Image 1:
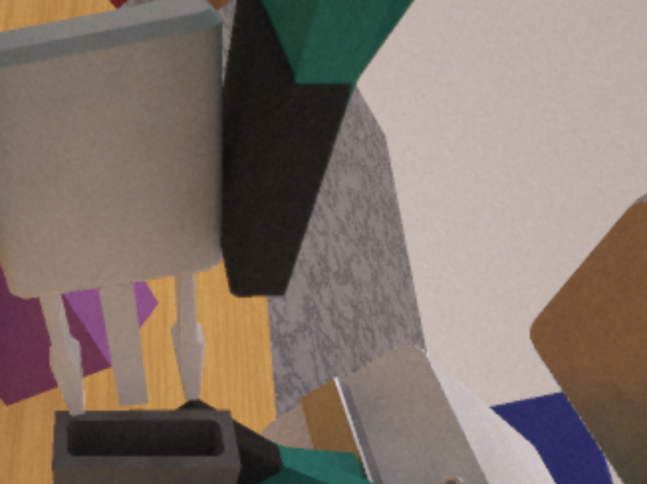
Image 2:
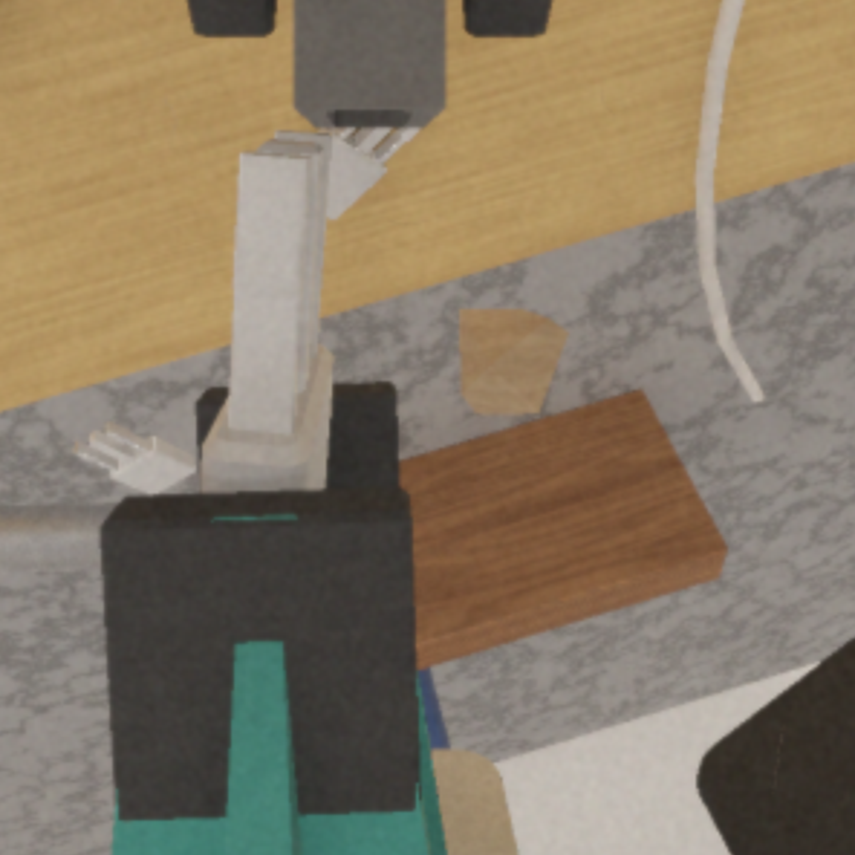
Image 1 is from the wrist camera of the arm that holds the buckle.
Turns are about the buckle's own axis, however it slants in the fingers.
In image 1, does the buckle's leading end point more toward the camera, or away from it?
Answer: Away
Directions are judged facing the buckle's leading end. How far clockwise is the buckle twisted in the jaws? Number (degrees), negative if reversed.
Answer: 2.0
